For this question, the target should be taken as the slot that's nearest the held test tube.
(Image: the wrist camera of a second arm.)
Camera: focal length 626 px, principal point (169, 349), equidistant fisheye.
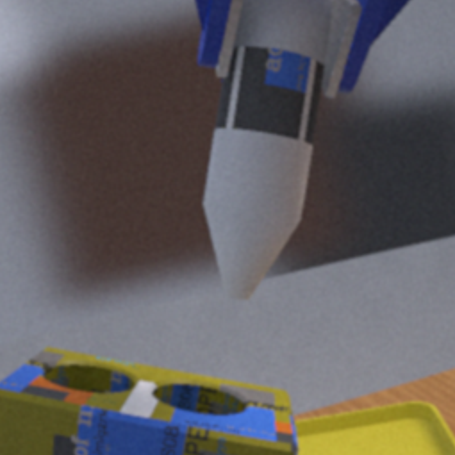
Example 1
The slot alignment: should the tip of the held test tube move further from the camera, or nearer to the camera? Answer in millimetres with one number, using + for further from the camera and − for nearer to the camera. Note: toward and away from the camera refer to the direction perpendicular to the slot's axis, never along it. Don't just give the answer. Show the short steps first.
Tip at (237, 297), slot at (199, 396)
Gap along the axis ≈ 25.8 mm
Pushed straight in, it lands at (218, 402)
Its miss has a component of 3.4 px nearer to the camera
Scale that way ≈ 1.32 px/mm
Offset = 3.4 / 1.32 = 2.6 mm
Answer: 2.6
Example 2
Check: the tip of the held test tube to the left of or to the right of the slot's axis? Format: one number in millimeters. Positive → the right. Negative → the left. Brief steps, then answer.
Tip at (237, 297), slot at (199, 396)
Gap along the axis ≈ 25.8 mm
Pushed straight in, it lands at (218, 402)
Its miss has a component of 19.6 px to the right
Scale that way ≈ 4.15 px/mm
Offset = 19.6 / 4.15 = 4.7 mm
Answer: 4.7
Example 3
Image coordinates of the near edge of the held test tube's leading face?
(237, 299)
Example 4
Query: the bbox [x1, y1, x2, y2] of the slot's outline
[152, 380, 246, 413]
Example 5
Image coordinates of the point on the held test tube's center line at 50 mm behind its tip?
(272, 81)
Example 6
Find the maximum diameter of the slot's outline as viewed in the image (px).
95 px
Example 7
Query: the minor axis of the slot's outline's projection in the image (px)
30 px
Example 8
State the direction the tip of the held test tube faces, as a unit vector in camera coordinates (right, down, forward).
[-0.15, 0.96, 0.25]
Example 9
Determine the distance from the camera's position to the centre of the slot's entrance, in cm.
15.2 cm
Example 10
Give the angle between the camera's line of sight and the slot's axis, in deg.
72 deg
